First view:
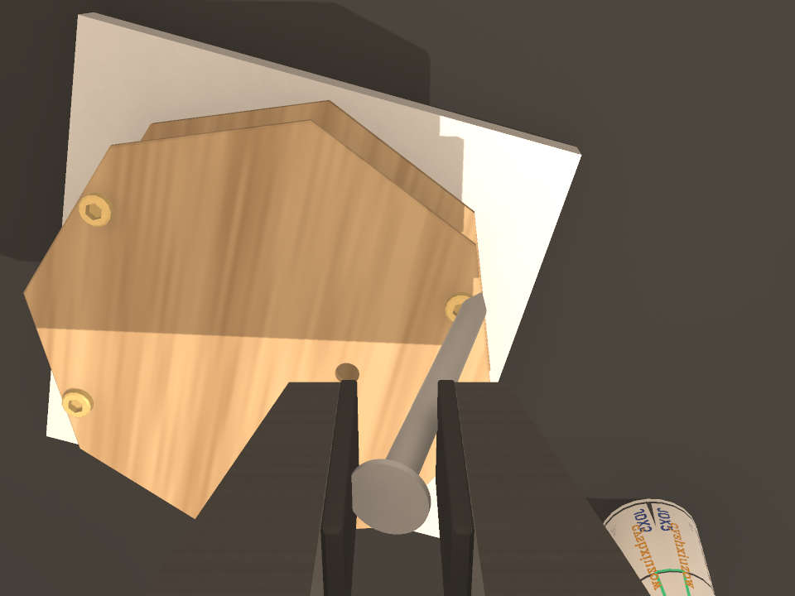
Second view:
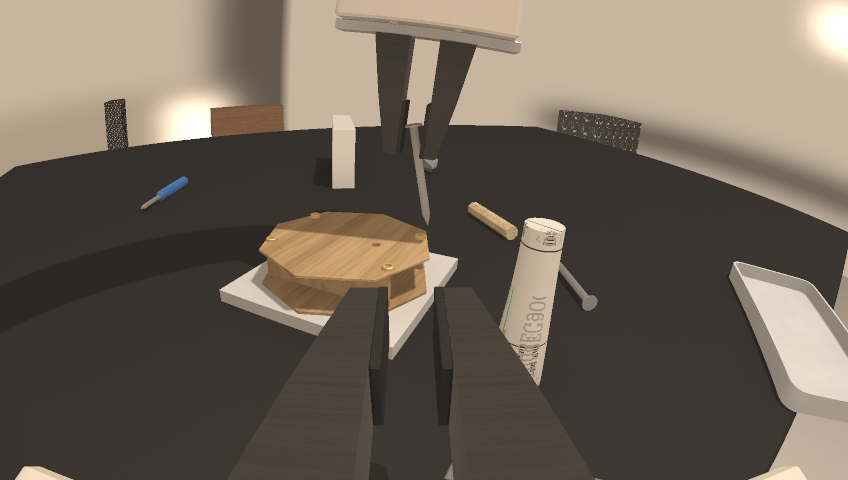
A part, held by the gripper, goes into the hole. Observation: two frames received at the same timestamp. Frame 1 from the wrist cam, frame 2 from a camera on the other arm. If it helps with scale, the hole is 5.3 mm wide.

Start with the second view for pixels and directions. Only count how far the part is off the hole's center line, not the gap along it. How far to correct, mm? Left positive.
30 mm
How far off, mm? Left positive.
-30 mm
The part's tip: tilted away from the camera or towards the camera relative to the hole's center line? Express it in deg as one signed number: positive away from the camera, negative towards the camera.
-1
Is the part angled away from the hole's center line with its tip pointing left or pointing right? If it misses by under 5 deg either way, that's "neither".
right
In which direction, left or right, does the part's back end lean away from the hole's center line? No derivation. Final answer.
left
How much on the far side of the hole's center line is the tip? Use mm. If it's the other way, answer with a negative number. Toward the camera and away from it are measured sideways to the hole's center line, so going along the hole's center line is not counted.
19
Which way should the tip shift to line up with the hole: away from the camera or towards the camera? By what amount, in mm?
towards, 19 mm
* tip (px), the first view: [480, 294]
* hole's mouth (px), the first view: [347, 373]
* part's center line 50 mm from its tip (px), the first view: [413, 442]
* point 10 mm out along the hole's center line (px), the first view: [340, 398]
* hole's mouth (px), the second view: [376, 244]
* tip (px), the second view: [427, 224]
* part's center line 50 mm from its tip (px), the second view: [416, 145]
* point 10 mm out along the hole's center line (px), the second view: [376, 228]
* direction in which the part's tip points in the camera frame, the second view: [0.15, 0.92, 0.37]
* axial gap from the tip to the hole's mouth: 7 mm
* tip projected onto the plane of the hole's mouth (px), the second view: [426, 235]
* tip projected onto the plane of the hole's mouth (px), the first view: [480, 280]
